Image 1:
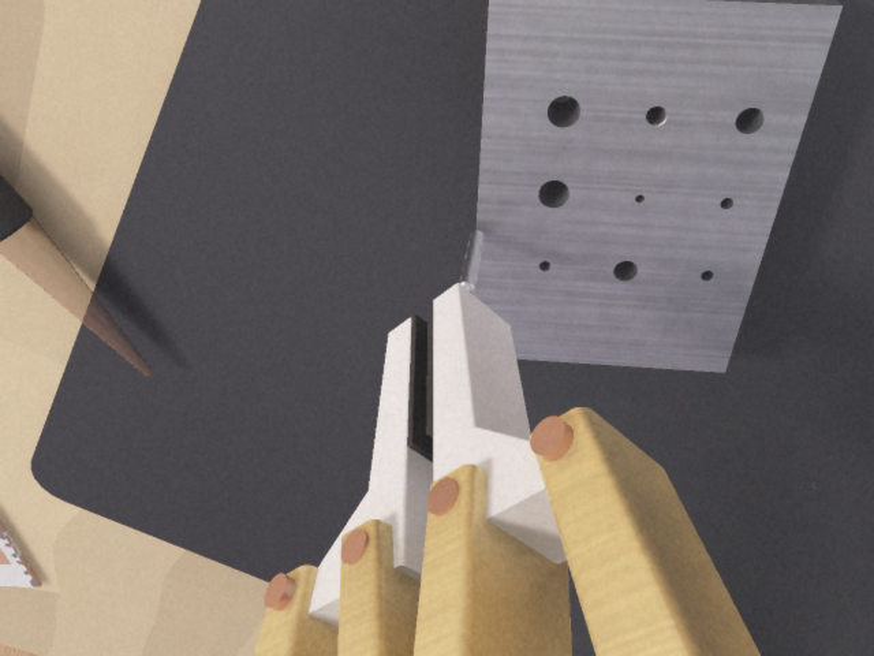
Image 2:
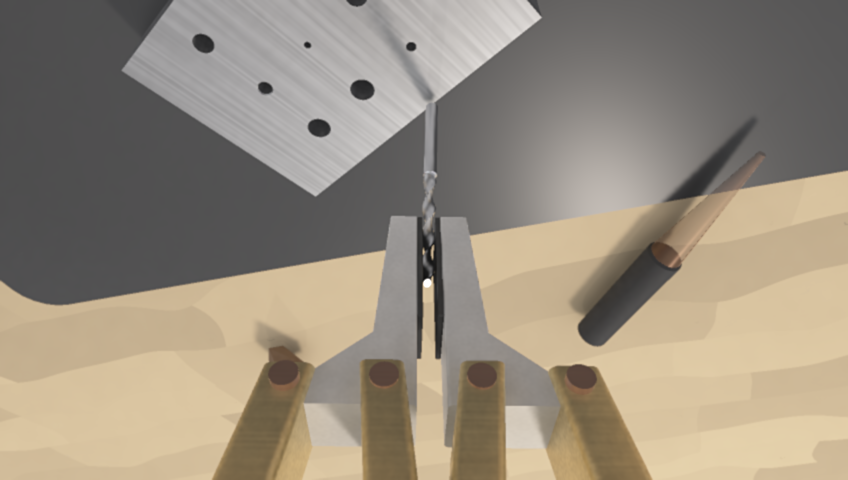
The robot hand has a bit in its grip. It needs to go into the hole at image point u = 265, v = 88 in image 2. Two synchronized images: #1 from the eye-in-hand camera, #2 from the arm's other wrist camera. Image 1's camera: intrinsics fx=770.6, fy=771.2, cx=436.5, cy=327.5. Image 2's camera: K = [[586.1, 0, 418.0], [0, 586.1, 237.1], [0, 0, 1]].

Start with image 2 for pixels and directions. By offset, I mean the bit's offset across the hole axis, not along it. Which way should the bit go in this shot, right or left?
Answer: It should go left.
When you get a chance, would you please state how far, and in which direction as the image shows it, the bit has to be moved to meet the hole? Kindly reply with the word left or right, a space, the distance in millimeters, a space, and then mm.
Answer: left 41.1 mm
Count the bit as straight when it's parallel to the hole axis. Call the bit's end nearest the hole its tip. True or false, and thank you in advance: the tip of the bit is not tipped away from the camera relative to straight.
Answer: True
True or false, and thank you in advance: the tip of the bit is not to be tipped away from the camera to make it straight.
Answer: False
